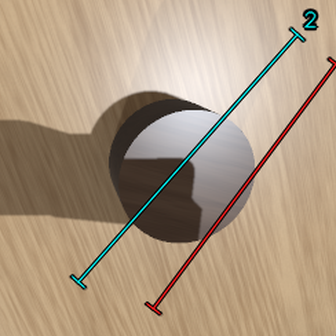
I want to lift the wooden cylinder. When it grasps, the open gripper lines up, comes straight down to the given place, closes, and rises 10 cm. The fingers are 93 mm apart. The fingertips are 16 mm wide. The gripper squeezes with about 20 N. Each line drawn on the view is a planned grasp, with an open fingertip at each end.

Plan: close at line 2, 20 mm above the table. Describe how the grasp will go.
It's held firmly, and lifts cleanly.
